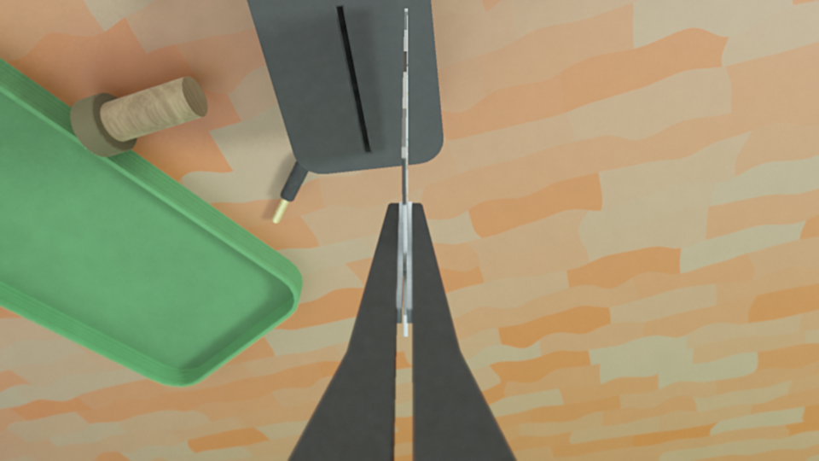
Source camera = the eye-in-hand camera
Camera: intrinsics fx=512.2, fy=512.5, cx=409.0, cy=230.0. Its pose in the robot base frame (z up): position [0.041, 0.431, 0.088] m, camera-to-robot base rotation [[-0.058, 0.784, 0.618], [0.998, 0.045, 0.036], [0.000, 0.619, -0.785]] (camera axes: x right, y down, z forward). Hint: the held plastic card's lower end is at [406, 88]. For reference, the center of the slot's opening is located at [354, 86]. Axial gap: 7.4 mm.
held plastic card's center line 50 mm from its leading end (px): [405, 169]
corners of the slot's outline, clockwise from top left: [335, 8], [342, 7], [370, 152], [365, 152]
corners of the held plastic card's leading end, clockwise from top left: [404, 13], [407, 13], [407, 151], [405, 151]
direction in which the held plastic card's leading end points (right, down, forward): [0.00, -0.66, 0.76]
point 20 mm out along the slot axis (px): [349, 110]
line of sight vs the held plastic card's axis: 25°
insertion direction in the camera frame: [0.00, -0.62, 0.79]
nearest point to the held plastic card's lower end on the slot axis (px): [353, 94]
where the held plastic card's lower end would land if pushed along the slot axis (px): [406, 80]

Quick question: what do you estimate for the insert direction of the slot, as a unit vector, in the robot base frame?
[0.00, 0.00, -1.00]

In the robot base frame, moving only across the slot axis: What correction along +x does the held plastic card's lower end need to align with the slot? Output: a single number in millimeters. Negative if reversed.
+3

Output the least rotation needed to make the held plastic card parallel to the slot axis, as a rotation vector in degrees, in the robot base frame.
[0, -3, 0]

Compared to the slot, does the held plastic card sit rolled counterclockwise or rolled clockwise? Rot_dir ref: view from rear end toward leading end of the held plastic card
clockwise

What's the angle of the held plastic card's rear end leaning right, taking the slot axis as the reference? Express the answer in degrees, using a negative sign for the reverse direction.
0

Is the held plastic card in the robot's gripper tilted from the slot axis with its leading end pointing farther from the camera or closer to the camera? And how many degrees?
closer, 3°

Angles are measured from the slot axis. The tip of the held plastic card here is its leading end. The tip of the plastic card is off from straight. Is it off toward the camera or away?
toward

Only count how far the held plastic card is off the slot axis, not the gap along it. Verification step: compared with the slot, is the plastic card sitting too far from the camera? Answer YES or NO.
NO

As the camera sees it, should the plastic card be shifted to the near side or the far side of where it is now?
the far side

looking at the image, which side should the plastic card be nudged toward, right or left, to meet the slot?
left

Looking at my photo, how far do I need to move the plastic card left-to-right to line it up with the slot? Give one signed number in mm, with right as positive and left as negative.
-18 mm
